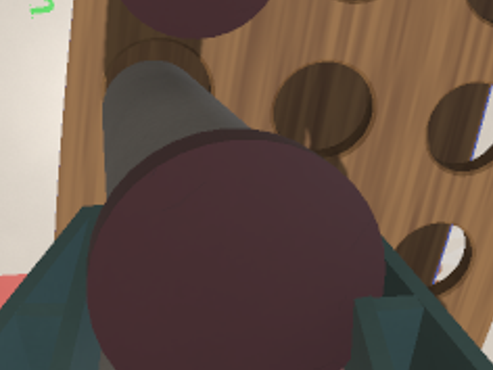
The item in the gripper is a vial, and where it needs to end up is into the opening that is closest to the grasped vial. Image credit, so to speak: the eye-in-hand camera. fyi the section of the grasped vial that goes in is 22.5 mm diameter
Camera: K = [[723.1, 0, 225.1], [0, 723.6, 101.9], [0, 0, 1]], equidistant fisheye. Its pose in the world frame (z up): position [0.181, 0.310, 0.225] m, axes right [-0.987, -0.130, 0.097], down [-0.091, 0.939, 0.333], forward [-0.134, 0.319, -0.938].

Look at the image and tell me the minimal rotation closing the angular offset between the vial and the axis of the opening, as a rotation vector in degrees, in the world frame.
[-11, 3, 0]

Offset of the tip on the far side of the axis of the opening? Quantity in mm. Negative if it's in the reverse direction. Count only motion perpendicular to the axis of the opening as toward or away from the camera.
-0.4

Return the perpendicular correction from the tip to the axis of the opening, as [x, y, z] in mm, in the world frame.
[-1.3, 0.2, 0.0]

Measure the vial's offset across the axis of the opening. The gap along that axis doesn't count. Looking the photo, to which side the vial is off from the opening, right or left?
Left

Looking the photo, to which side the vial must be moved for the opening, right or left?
Right

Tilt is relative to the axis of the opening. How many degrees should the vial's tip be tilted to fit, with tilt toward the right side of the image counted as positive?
4°

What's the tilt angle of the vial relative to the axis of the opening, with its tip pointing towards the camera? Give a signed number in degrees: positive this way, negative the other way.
-11

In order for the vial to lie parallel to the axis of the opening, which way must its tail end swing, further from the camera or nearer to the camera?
Further

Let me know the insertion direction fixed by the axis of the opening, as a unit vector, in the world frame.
[0.00, 0.00, -1.00]

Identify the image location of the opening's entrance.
[158, 93]

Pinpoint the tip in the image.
[152, 110]

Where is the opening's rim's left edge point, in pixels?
[104, 93]

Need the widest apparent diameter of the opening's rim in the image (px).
106 px

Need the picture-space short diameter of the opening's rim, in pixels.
100 px

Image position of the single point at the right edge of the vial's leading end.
[197, 108]

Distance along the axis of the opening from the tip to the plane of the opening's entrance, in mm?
13.1 mm

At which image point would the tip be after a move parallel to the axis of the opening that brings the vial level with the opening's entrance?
[152, 91]
